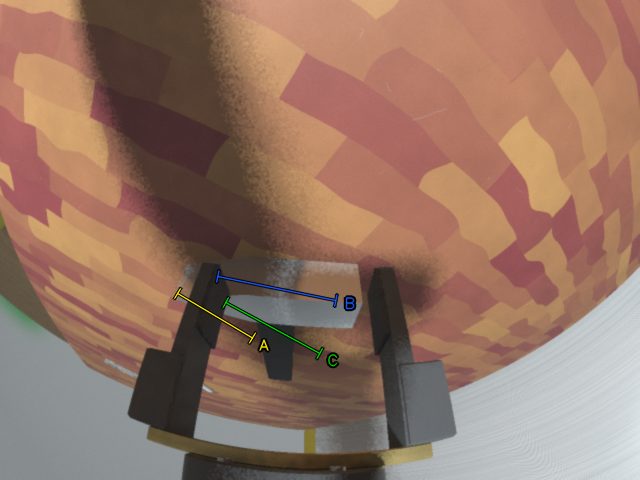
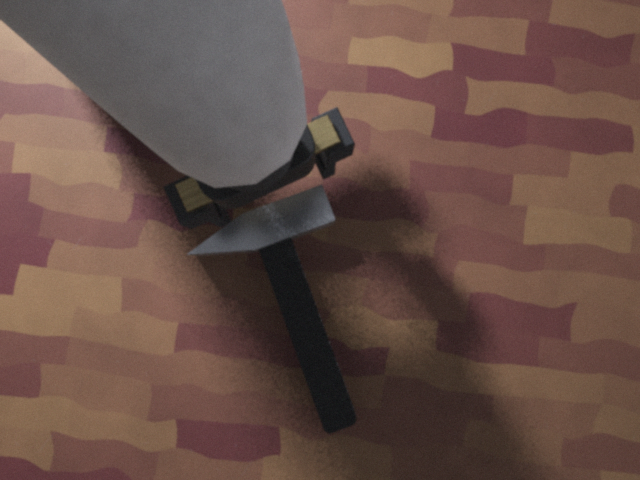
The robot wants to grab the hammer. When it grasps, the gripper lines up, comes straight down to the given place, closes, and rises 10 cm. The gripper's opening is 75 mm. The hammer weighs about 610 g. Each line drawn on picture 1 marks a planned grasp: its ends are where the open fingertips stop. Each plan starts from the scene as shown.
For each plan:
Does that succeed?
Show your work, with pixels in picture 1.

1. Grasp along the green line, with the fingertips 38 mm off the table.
Open fingertips: [225, 302] and [319, 353]
Way in: clear.
Between the pads: nothing. They close 10 mm short of it.
Answer: No

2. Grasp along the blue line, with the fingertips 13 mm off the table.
Open fingertips: [217, 276] and [335, 300]
Way in: a finger hits the hammer at [336, 326].
Answer: No
